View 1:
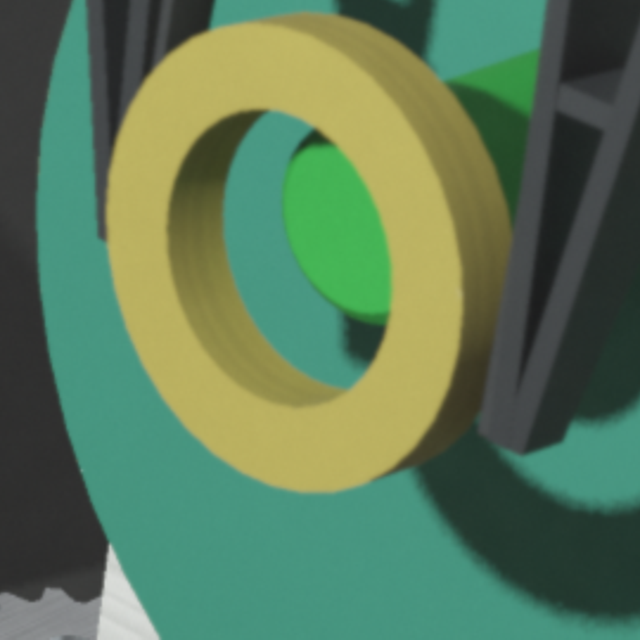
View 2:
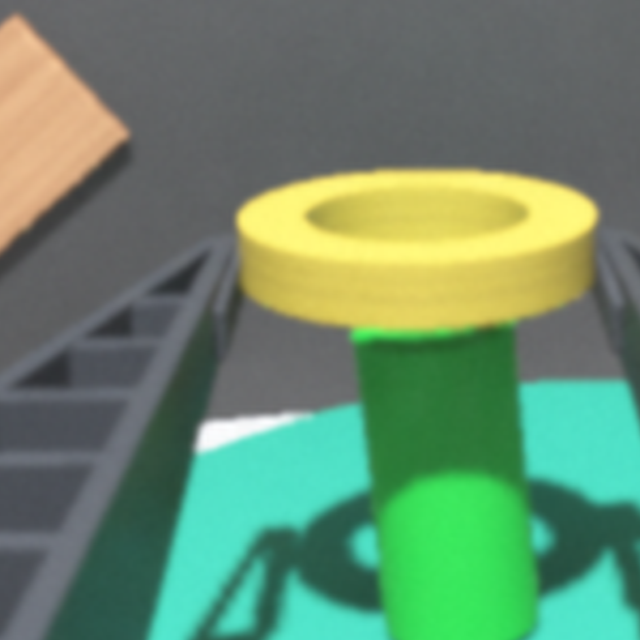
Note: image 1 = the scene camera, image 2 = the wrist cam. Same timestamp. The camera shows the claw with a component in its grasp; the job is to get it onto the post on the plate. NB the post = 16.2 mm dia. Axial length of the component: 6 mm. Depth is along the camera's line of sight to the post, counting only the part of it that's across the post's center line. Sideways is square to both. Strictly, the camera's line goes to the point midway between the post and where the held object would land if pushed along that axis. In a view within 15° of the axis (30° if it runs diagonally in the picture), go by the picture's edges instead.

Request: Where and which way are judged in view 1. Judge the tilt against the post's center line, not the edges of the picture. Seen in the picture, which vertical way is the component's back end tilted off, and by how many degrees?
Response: Up, 4°
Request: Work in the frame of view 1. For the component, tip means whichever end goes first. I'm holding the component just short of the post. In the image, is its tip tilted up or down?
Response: Down
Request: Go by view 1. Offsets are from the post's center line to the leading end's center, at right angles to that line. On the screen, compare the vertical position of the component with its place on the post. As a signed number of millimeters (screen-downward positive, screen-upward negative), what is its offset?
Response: +0.7 mm
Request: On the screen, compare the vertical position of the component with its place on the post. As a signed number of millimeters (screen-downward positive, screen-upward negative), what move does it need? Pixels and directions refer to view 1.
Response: -0.7 mm
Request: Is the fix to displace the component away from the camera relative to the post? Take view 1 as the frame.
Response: Yes
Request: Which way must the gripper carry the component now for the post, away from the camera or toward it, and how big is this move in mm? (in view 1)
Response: Away from the camera, 0.7 mm.
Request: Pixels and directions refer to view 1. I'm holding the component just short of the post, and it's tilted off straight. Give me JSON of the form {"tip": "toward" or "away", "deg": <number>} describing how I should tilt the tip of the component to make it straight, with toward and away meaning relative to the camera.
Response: {"tip": "away", "deg": 3}
